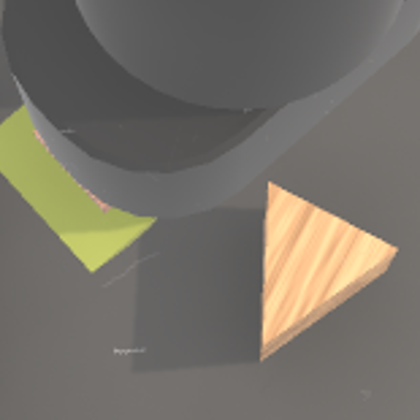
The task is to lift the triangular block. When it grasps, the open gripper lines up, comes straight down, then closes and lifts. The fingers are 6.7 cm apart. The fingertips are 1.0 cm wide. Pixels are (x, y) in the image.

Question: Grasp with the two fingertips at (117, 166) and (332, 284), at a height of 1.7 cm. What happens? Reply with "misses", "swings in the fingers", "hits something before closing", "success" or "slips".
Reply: hits something before closing
